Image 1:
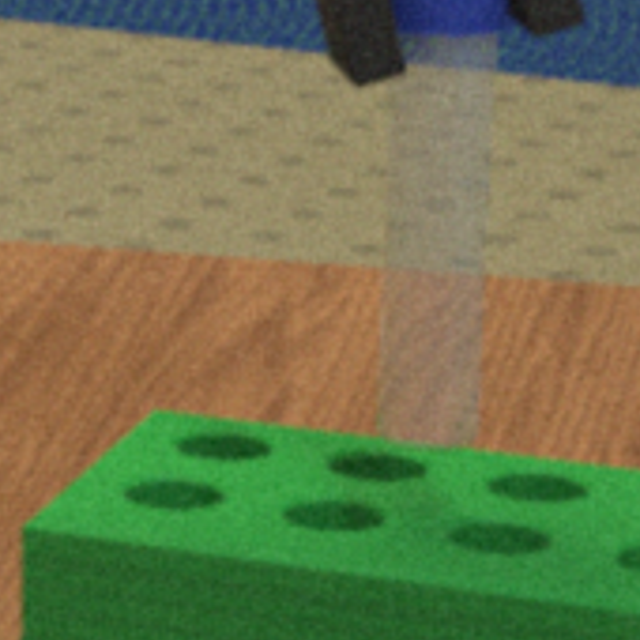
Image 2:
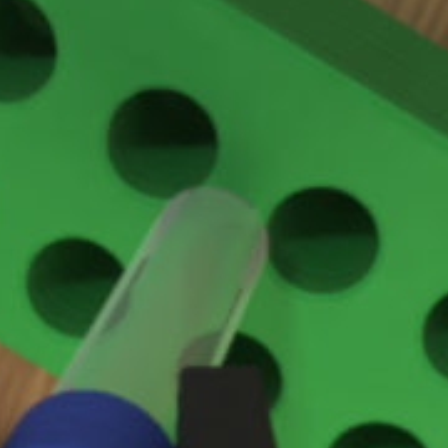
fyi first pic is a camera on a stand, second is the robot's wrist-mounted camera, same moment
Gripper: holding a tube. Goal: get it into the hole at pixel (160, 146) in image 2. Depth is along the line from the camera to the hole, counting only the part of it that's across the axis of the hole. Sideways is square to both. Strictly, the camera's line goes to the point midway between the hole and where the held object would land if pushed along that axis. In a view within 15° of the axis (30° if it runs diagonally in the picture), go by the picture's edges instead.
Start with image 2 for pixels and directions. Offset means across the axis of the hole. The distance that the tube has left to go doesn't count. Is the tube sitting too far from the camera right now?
Yes

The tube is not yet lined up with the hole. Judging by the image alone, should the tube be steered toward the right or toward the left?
Toward the left
